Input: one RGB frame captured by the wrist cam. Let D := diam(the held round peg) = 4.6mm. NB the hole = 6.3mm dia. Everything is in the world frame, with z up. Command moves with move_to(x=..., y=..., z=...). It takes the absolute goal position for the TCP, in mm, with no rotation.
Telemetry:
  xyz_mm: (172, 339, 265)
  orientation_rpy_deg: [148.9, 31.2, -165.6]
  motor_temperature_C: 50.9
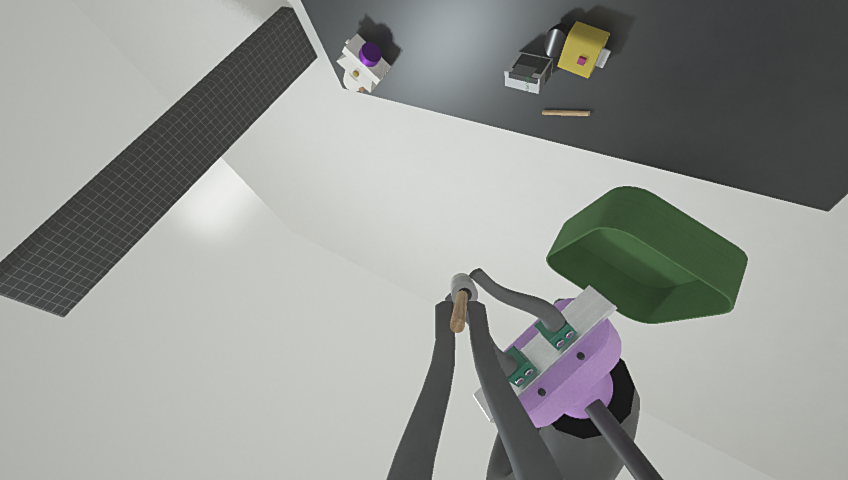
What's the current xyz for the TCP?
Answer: (172, 339, 265)
